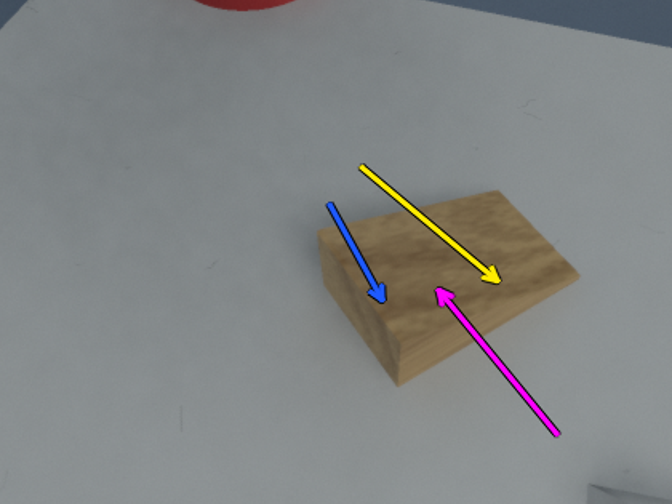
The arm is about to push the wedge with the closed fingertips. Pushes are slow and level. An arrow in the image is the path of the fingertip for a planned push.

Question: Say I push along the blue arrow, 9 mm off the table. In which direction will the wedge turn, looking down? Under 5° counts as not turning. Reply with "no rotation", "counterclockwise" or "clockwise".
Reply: counterclockwise
